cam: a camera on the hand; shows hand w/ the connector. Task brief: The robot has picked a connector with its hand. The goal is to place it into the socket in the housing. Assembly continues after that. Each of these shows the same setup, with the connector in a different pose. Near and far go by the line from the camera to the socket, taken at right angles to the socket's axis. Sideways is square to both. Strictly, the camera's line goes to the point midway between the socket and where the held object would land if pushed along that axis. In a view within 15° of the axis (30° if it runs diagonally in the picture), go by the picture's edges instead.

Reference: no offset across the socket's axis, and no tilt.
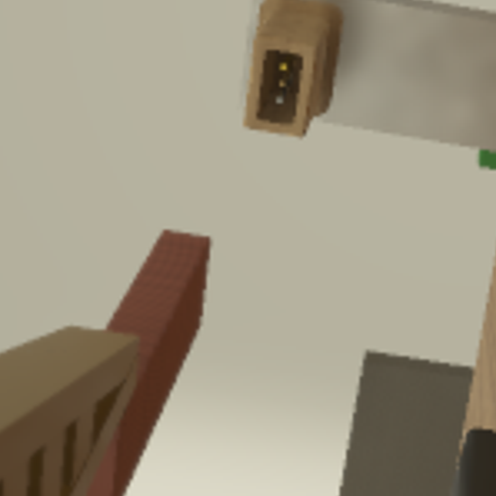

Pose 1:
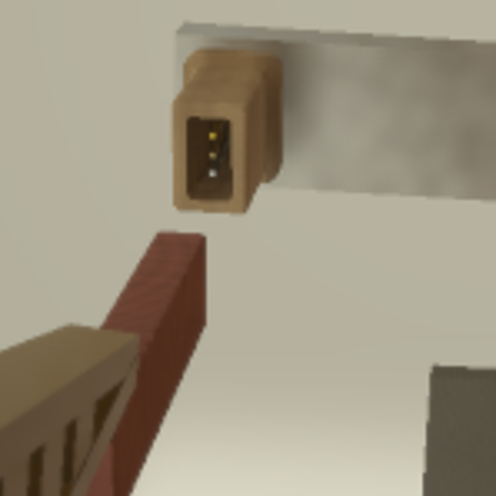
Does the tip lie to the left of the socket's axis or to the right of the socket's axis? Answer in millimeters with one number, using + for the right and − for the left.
3.9
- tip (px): [182, 278]
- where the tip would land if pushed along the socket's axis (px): [240, 161]

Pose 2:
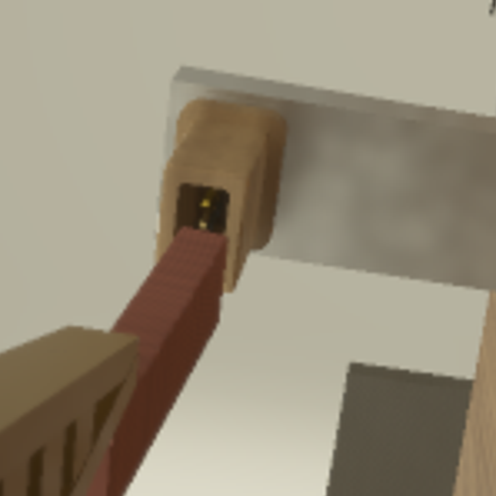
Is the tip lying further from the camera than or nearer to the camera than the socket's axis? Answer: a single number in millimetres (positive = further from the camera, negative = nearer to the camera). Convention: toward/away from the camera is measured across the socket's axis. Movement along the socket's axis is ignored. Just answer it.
-3.1
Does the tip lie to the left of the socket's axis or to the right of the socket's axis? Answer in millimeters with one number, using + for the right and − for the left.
2.3
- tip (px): [200, 275]
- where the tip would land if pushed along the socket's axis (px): [226, 218]
